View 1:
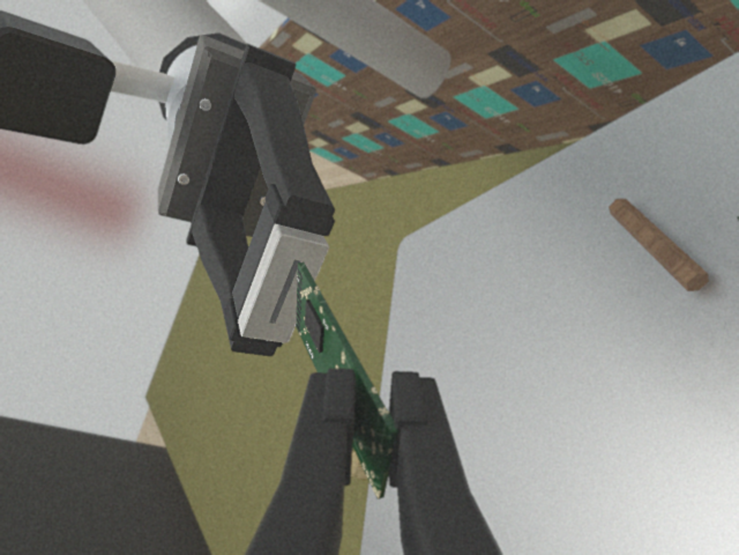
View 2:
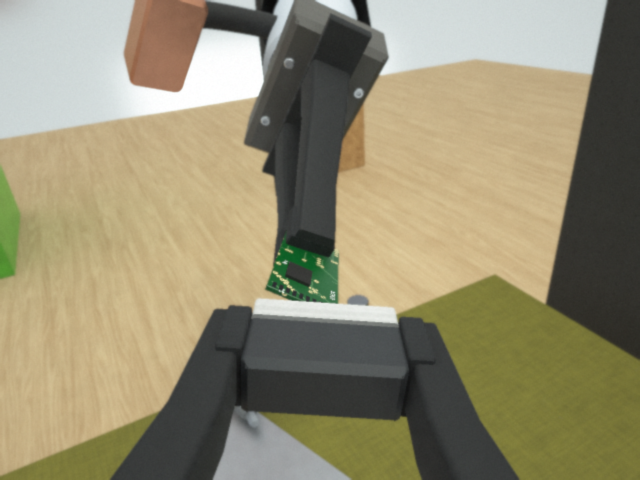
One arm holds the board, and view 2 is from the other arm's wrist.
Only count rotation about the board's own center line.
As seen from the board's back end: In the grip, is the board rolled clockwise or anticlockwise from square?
clockwise
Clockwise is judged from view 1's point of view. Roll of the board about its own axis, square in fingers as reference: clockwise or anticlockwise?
clockwise
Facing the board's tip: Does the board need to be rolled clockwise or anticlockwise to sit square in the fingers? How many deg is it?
clockwise, 3°
